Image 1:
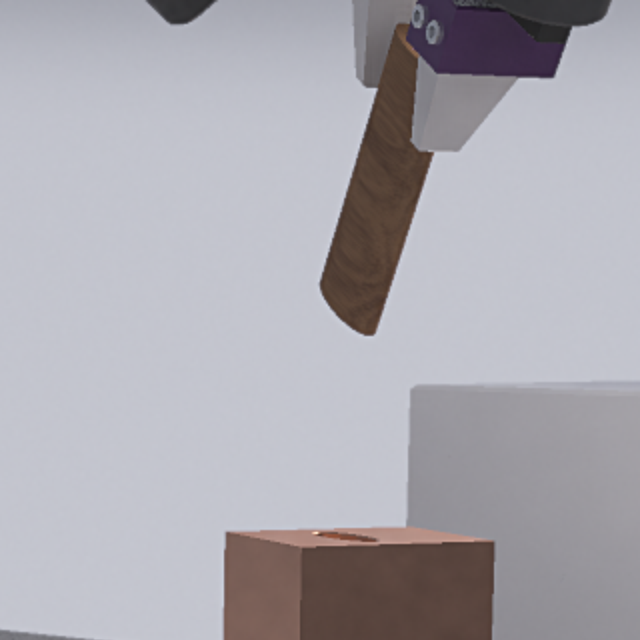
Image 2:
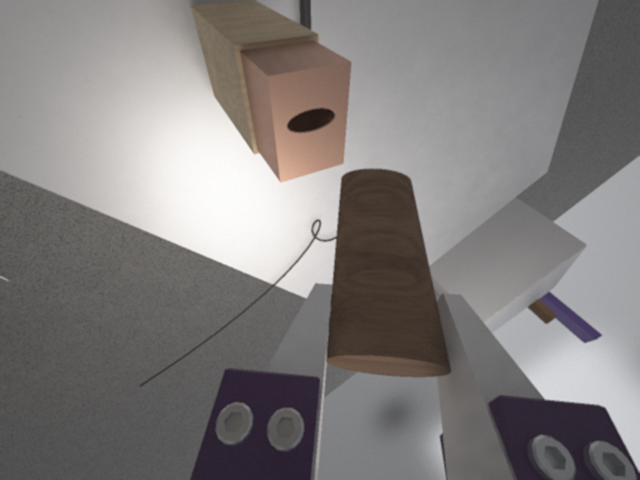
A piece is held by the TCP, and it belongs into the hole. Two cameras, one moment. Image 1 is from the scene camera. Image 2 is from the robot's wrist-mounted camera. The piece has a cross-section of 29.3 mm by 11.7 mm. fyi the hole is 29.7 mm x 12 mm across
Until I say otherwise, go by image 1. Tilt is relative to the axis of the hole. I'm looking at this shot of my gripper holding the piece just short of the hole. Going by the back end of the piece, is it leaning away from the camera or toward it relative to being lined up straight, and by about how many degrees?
Toward the camera, 30.9°

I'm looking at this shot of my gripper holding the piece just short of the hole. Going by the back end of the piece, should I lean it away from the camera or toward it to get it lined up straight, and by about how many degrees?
Away from the camera, 30.9°

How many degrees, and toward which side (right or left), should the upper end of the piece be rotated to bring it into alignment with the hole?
14.0° to the left

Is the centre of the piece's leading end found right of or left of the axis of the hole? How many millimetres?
Left, 1 mm

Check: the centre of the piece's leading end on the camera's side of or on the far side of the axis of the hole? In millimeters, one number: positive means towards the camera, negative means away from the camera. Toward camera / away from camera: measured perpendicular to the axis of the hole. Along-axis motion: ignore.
3

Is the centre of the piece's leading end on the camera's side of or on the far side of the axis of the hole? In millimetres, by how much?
Camera's side, 3 mm

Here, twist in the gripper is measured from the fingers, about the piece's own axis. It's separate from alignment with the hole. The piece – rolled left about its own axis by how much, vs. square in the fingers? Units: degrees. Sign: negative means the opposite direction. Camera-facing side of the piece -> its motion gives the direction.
0.0

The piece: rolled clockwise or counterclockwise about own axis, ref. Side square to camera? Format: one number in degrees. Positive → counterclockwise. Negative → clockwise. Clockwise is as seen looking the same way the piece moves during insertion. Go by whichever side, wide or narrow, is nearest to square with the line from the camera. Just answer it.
33.6

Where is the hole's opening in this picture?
(345, 536)

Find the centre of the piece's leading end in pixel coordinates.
(347, 306)

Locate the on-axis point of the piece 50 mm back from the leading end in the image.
(398, 143)

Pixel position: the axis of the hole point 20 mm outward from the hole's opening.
(346, 464)

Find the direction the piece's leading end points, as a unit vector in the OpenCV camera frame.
[-0.24, 0.77, 0.60]

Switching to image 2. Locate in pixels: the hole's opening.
(312, 120)

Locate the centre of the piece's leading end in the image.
(376, 180)

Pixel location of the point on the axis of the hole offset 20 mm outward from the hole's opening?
(329, 137)

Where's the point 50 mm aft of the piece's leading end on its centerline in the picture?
(381, 276)

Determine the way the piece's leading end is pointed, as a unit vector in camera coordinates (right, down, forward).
[0.09, -0.72, 0.69]

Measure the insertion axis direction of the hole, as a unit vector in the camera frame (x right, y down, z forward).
[-0.47, -0.66, 0.58]

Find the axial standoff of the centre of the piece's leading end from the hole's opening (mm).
63 mm

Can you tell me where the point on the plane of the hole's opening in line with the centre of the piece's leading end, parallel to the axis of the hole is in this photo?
(308, 117)

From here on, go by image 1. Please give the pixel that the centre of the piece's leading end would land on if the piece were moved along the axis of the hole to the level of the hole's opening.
(342, 537)
